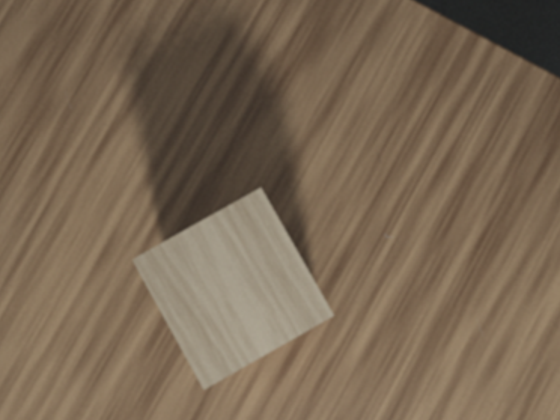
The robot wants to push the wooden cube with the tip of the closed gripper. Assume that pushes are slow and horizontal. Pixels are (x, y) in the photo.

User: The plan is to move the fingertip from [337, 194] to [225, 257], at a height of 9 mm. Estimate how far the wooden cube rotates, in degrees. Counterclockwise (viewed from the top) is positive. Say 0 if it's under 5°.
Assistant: 37
